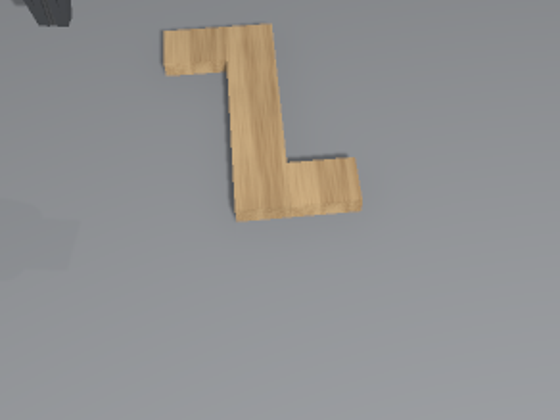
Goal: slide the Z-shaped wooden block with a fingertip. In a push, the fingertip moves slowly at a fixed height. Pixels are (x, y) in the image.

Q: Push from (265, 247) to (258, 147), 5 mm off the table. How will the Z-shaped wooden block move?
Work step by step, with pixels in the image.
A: In the image, it goes mostly up.
The center of mass is at (255, 114).
The push's line passes through the center of mass.
Pushing up, through the center of mass, slides it with almost no turn.
Answer: It slides along with almost no turn.
